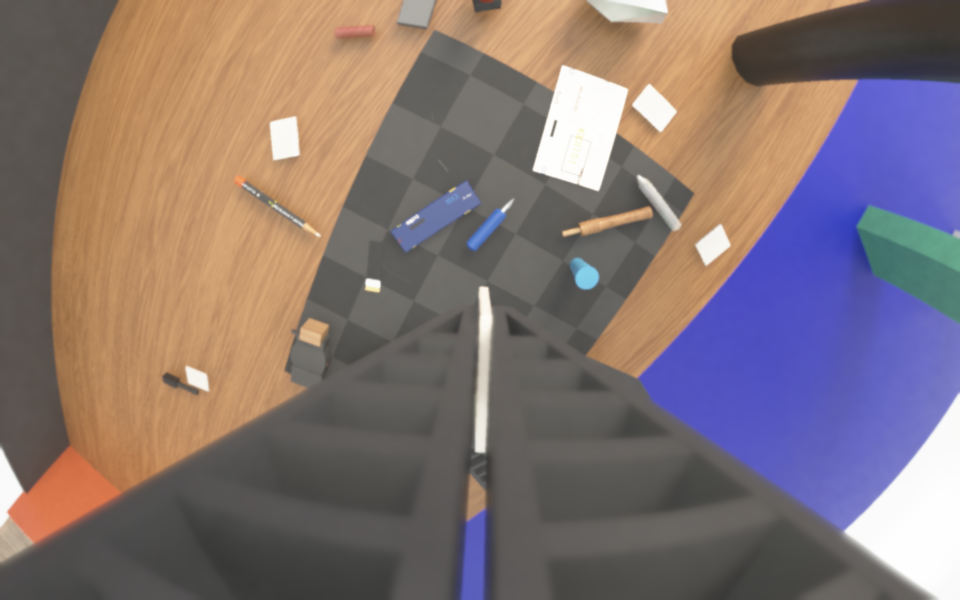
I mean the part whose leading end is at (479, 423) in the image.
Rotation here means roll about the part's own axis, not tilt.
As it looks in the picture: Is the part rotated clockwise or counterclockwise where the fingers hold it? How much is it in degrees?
counterclockwise, 2°
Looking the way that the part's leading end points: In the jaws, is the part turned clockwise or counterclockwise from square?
counterclockwise
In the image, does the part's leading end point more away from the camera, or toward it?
away
